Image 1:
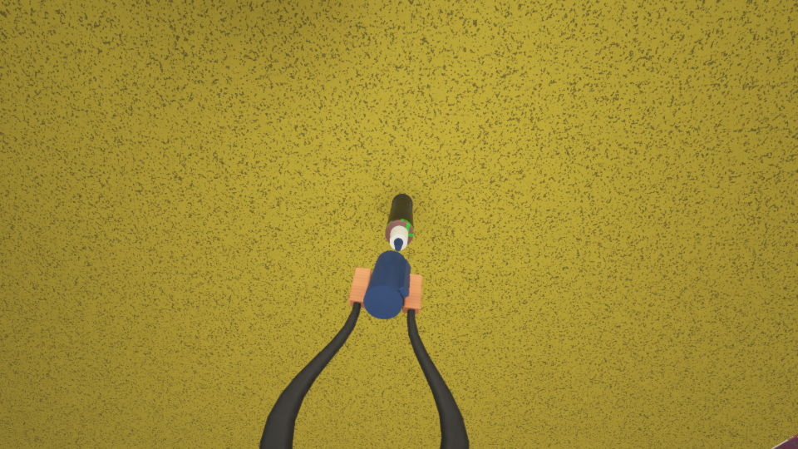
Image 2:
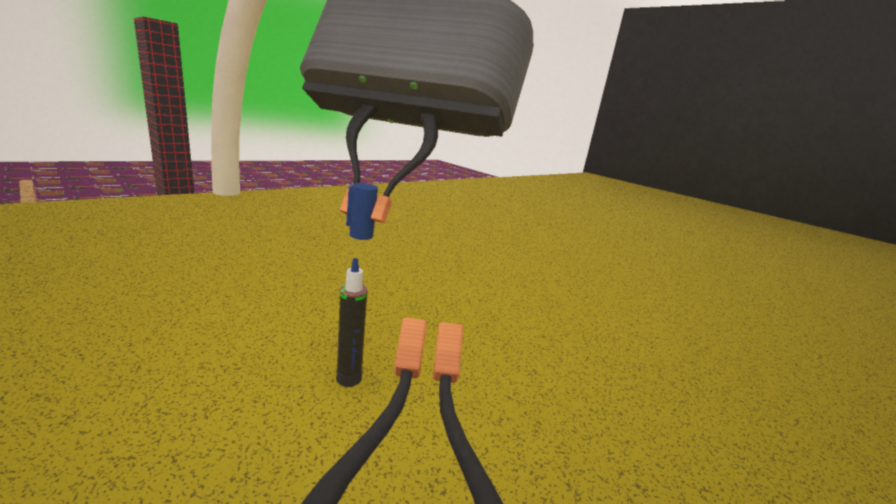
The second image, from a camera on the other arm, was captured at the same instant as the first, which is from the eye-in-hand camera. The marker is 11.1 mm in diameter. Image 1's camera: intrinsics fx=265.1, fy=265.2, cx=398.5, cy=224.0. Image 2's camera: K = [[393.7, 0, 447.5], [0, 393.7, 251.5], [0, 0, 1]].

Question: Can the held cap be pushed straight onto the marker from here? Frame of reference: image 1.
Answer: Not yet. Tilt the held cap's back end 2° to the right, pivoting on its leading end. Shift the held cap 2 mm to the right and 1 mm nearer to the camera. Then push it straight on.

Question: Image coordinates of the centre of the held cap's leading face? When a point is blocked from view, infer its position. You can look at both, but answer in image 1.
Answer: x=391, y=264

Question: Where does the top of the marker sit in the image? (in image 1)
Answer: x=397, y=248

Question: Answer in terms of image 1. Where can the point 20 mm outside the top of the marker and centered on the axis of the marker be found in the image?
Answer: x=396, y=266

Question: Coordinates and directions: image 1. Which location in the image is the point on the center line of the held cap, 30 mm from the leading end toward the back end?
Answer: x=383, y=300

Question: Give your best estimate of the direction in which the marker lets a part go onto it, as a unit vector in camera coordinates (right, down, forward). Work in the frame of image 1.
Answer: [0.04, -0.33, 0.94]

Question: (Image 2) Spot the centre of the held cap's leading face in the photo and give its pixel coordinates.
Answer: x=361, y=235

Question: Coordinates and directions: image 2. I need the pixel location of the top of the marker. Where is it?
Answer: x=355, y=258

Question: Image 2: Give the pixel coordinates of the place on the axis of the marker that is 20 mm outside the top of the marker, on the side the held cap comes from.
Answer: x=357, y=229

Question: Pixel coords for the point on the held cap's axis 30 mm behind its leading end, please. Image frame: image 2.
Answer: x=365, y=188

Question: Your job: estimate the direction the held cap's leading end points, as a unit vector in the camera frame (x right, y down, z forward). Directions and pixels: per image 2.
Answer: [-0.16, 0.91, 0.38]

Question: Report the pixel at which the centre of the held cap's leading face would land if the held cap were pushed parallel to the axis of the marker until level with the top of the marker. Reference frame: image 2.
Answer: x=359, y=259

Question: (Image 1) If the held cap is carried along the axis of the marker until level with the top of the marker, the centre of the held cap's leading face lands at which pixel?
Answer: x=393, y=250

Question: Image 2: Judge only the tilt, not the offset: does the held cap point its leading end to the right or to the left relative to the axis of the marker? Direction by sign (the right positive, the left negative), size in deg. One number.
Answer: -1
